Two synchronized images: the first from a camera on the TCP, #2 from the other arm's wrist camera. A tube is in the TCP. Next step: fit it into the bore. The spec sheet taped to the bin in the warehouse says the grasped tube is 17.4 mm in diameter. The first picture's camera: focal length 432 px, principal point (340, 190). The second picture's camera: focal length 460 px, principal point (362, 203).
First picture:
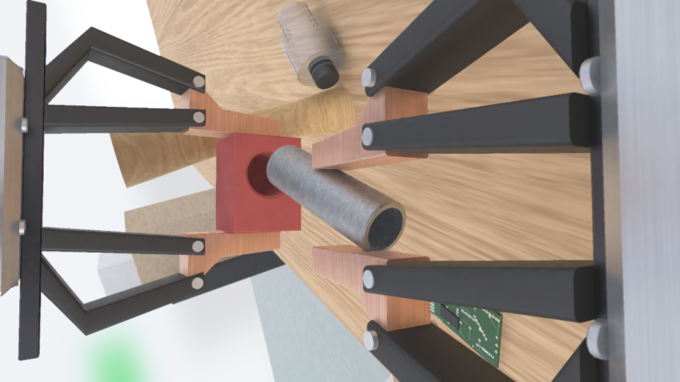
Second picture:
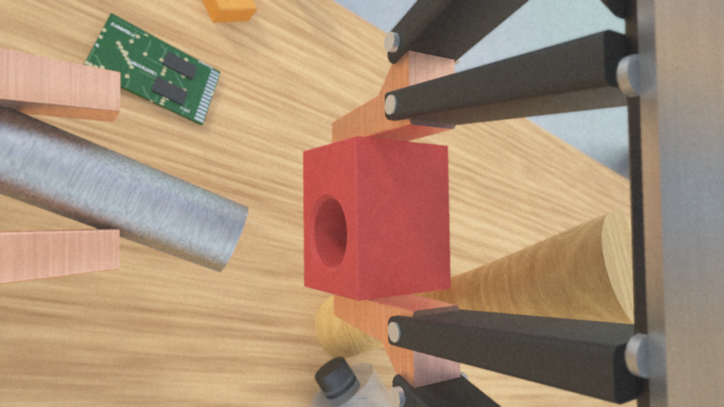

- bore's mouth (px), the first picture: (270, 173)
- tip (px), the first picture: (286, 166)
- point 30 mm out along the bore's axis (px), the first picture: (297, 168)
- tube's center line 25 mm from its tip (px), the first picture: (324, 190)
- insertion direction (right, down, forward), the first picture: [-0.49, 0.04, 0.87]
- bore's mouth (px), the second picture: (326, 233)
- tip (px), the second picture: (233, 239)
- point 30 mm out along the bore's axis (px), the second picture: (222, 236)
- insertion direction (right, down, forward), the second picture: [0.83, 0.01, 0.55]
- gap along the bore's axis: 28.5 mm
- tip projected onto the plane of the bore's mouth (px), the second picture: (333, 235)
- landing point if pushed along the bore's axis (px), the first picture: (261, 172)
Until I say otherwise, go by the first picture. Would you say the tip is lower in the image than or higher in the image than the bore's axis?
higher
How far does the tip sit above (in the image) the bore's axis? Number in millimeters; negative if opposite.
1.4
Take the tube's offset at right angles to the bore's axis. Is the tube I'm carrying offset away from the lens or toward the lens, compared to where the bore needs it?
It's offset toward the lens.
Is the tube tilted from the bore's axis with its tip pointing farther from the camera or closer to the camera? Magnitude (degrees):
5.1° closer
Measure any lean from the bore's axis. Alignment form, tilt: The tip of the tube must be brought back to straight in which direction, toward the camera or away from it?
The tip must be brought back 5.1° away from the camera.
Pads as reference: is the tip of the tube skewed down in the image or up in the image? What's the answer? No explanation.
up
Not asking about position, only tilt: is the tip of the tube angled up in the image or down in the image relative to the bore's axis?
up
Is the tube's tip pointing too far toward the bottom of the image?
No
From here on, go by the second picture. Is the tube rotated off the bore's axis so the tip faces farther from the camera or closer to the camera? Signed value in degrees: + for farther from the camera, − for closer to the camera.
-10.1
